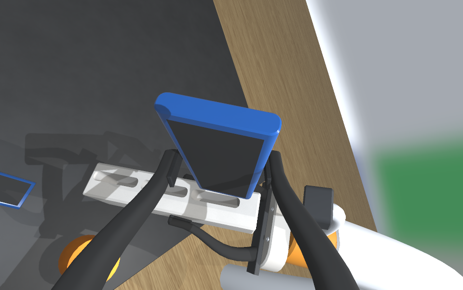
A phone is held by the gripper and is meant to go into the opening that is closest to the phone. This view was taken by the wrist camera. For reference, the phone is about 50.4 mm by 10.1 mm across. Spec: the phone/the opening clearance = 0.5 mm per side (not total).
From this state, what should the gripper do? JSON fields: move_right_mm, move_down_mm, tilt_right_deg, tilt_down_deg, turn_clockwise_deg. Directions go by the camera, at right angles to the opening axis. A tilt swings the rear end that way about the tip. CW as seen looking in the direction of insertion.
{"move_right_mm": -11.6, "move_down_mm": 3.4, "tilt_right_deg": -2, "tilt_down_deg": -2, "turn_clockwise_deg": -2}

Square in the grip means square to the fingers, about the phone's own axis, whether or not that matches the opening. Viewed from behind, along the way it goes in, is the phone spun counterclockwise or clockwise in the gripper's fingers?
clockwise

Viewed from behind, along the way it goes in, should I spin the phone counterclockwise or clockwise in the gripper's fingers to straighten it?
counterclockwise

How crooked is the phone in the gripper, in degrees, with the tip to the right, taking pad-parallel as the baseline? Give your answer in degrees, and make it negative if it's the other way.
-2

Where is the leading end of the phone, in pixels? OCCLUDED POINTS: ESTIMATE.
[224, 188]

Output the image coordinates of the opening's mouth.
[215, 198]

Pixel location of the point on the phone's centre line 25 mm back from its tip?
[224, 182]

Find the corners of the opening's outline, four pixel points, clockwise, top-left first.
[192, 188], [240, 198], [238, 208], [189, 199]

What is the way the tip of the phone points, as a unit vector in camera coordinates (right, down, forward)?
[-0.01, 0.41, 0.91]

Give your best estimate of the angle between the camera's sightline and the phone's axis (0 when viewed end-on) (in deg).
13

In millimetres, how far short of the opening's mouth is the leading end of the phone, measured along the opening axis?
Unclear when looking along the axis: about 20 to 45 mm. A side view would settle it.

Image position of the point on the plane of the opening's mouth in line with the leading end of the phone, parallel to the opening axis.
[226, 195]
